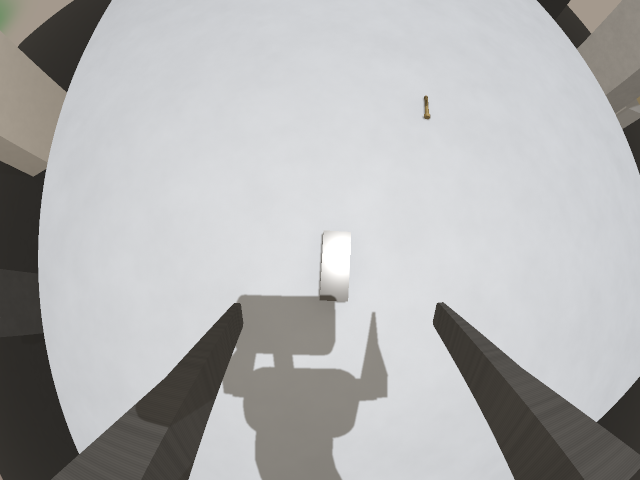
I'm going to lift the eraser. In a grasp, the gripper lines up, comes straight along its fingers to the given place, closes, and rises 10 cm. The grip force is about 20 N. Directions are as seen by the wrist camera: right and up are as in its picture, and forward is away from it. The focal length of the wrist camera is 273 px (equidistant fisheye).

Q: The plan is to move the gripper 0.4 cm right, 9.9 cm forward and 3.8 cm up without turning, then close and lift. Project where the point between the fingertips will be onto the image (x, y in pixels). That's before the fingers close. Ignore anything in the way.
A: [336, 231]

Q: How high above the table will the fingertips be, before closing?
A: 0.9 cm

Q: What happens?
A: It's held firmly, and lifts cleanly.
